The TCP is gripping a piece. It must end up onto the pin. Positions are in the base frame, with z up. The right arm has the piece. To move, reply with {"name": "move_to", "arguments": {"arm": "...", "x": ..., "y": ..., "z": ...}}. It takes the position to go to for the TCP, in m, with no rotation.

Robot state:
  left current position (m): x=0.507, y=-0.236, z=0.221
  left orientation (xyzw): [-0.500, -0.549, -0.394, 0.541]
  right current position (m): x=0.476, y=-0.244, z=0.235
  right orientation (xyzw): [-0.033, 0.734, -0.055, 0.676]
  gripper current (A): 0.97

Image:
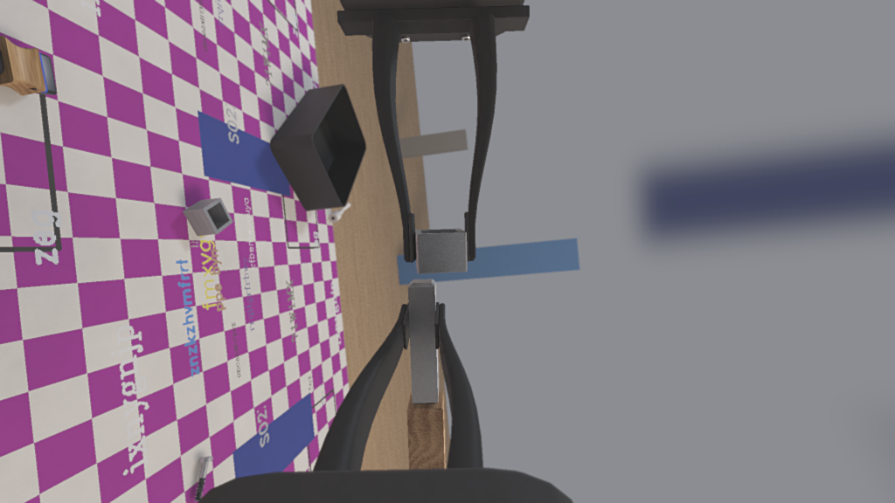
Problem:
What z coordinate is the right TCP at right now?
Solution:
0.235 m
